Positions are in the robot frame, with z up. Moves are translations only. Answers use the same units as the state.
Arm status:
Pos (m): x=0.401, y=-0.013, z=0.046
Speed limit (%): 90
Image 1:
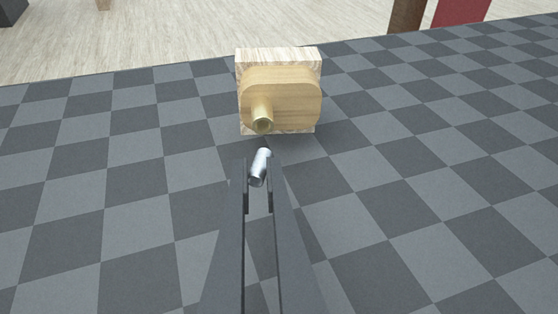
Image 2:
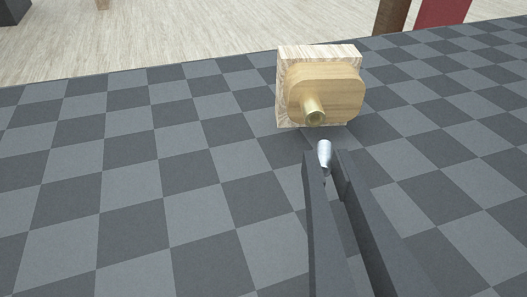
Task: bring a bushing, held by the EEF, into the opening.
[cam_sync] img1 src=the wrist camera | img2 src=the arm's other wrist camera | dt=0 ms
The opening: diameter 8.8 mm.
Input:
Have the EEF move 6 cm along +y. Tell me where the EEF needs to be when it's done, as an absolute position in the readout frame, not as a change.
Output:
x=0.401, y=0.047, z=0.046
